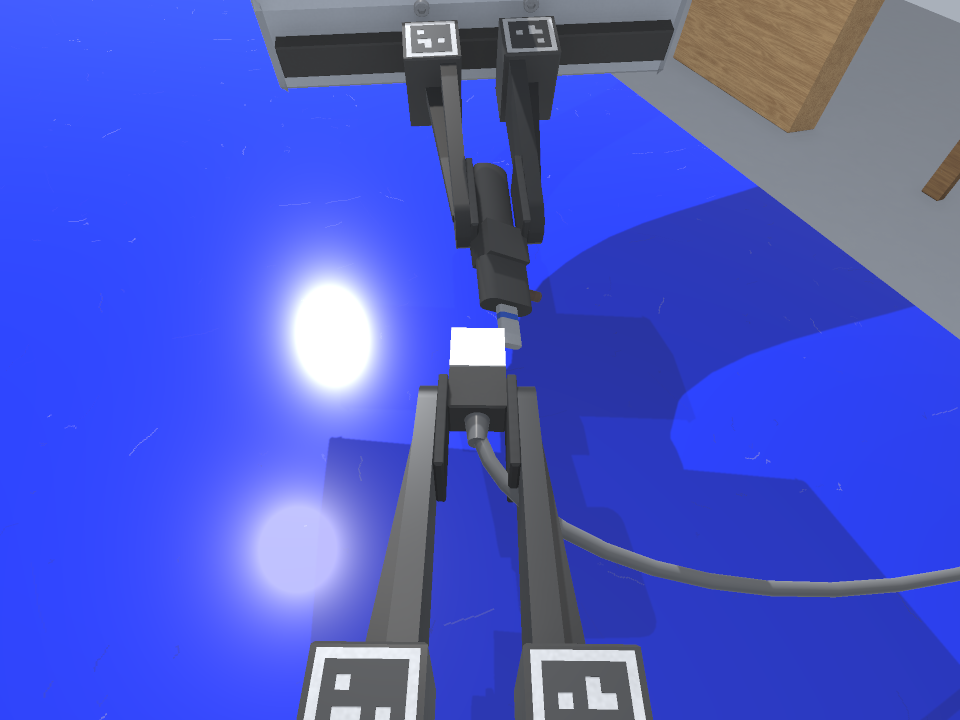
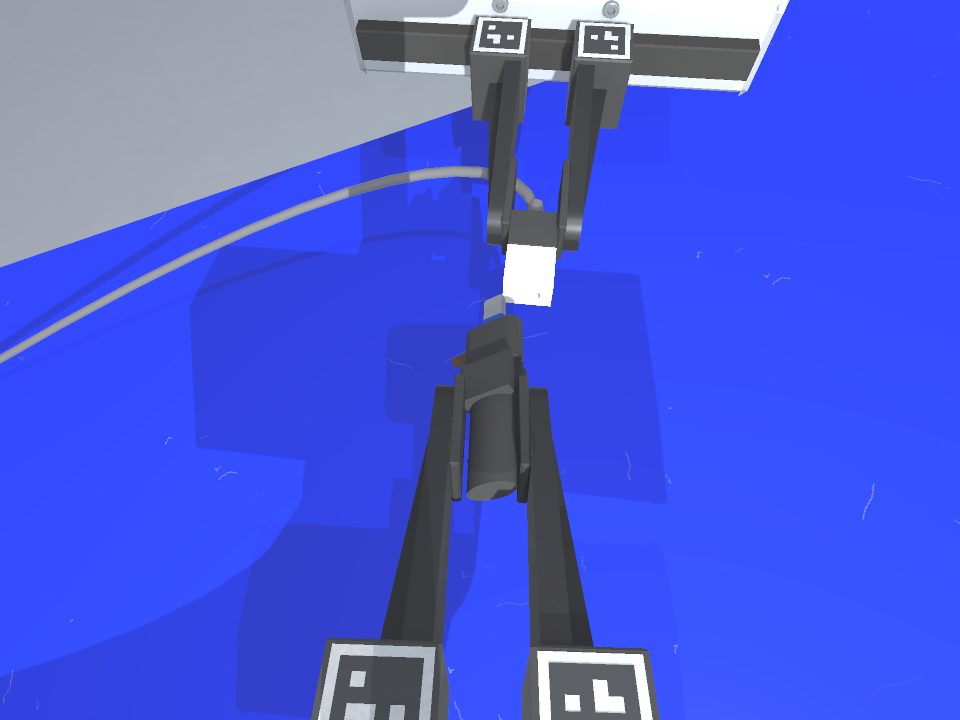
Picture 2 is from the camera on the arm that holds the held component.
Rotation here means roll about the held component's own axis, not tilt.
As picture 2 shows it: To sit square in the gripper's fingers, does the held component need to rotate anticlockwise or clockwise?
Clockwise
